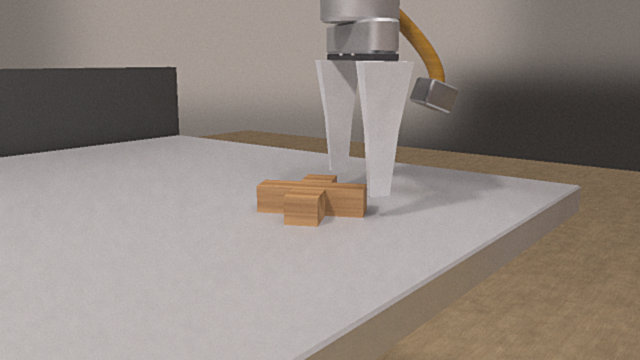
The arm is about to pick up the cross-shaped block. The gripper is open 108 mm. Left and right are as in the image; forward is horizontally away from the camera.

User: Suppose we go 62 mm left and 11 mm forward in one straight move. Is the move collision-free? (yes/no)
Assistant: no
